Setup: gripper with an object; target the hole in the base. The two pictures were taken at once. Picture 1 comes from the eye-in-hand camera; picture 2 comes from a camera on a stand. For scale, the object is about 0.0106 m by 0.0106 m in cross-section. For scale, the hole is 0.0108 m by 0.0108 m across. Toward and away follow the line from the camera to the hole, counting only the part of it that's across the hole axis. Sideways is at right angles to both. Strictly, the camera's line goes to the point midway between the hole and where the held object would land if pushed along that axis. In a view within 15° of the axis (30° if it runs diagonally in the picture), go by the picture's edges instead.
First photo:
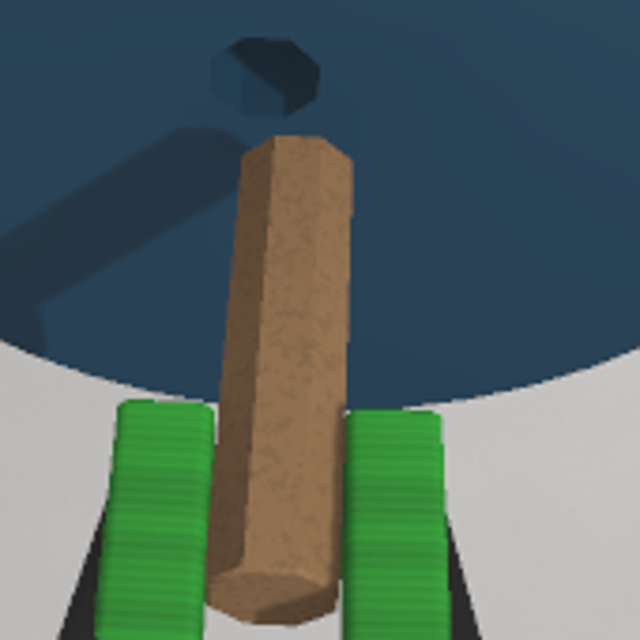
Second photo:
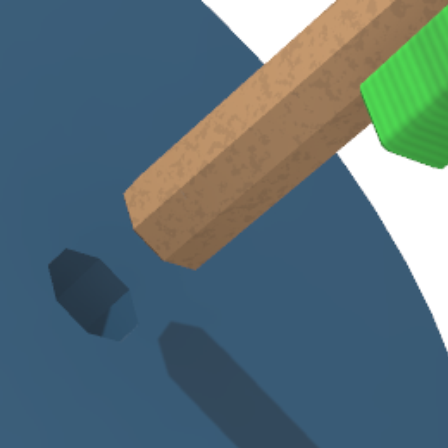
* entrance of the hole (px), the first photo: [264, 78]
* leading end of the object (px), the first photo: [296, 170]
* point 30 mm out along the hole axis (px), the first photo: [250, 320]
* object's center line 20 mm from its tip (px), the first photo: [286, 339]
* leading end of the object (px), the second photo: [164, 225]
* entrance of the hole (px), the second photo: [93, 294]
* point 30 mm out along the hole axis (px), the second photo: [285, 116]
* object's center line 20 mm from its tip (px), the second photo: [297, 110]
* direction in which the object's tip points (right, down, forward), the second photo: [-0.67, 0.51, 0.55]
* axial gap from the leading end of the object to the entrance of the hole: 9 mm
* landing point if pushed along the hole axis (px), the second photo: [112, 274]
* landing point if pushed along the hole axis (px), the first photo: [299, 106]

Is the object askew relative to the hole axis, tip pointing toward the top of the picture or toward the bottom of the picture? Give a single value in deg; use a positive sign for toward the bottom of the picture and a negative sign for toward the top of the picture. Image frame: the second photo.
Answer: -2

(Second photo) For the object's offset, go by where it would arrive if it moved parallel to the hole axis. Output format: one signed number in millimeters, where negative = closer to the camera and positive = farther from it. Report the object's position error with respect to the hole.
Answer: 5

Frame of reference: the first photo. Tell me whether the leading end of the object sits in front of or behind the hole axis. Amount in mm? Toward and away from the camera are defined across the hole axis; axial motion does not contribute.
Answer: 4 mm behind

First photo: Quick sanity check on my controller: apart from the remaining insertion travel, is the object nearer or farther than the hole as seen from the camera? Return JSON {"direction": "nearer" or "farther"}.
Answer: {"direction": "farther"}

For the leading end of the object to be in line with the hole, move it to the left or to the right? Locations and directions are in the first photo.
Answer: left
